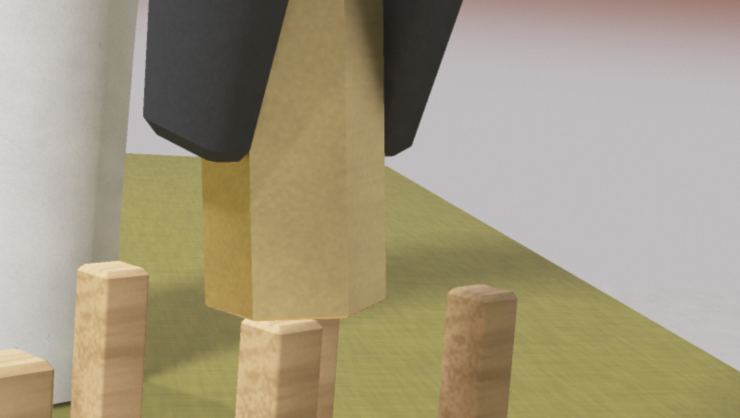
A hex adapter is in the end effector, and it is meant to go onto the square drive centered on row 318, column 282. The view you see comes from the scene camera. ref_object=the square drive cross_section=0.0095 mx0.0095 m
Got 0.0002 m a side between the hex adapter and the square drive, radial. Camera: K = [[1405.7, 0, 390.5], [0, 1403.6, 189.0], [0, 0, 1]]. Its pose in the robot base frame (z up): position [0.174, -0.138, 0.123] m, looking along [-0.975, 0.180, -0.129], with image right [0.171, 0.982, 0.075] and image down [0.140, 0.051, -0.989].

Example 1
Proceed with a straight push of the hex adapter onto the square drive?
Not yet. Swing the hex adapter's rear end 5 degrees right, pivoting on its leading end. Turn it 21 degrees clockwise, as seen from its rear end. Move the hex adapter 1.8 mm left and 35.5 mm to the far side. Then slide it straight on.
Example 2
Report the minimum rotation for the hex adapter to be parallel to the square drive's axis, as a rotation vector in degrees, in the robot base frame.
[-5, 1, 0]
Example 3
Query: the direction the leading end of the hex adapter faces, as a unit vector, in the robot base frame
[0.02, 0.08, -1.00]
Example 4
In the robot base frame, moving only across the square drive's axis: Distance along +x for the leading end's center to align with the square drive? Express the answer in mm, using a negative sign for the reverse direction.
-35.4
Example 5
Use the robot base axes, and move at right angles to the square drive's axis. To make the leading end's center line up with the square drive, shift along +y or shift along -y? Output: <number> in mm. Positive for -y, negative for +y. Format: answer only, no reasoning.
-2.3
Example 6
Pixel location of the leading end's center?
[296, 303]
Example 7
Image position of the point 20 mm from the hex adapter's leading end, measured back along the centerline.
[293, 152]
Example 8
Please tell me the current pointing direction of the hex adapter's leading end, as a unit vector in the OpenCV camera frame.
[0.01, 0.99, 0.12]
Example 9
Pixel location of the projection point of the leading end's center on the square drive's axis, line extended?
[286, 254]
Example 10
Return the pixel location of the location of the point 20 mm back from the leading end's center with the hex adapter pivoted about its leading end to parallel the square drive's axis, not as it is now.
[306, 152]
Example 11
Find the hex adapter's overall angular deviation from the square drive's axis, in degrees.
5 degrees
